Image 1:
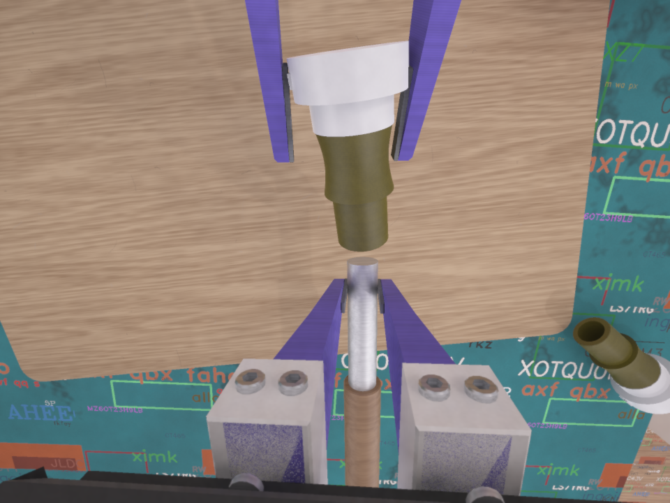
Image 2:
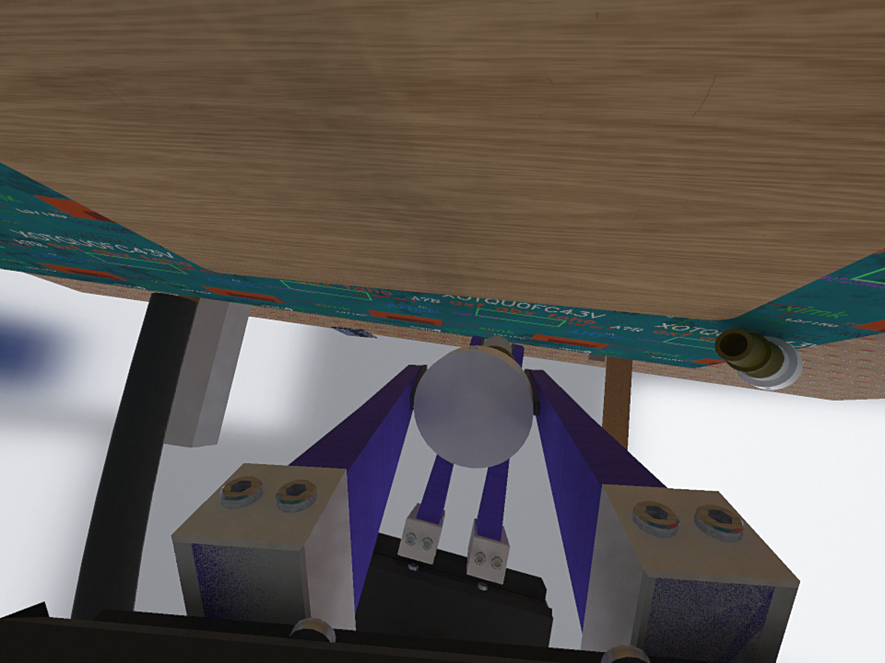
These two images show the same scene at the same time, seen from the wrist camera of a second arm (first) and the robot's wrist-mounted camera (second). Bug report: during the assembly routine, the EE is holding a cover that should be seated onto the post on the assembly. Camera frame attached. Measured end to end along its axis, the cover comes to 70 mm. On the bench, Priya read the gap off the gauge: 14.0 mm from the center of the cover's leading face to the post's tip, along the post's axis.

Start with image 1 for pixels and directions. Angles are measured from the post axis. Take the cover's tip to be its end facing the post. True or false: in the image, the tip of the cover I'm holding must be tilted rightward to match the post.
False
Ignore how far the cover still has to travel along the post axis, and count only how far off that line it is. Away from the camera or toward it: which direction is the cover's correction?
Away from the camera.
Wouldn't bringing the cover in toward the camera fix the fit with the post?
No
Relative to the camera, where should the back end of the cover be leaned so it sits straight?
Away from the camera
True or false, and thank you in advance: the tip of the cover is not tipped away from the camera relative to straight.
False
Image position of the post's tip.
(362, 261)
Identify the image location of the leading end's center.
(363, 237)
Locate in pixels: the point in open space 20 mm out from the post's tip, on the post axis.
(362, 220)
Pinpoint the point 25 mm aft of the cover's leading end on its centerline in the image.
(358, 184)
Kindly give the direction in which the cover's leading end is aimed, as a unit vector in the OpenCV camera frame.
[0.12, 0.82, 0.57]
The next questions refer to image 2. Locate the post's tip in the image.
(496, 350)
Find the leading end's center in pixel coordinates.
(493, 368)
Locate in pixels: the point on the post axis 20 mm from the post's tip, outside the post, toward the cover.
(499, 343)
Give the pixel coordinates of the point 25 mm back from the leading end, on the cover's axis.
(487, 379)
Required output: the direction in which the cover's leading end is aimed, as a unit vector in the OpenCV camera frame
[0.21, -0.12, 0.97]
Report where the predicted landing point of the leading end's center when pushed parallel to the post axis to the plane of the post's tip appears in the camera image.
(492, 371)
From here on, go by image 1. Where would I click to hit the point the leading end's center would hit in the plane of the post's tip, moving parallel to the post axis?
(363, 268)
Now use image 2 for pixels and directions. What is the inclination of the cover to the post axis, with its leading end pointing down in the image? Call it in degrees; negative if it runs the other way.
-18
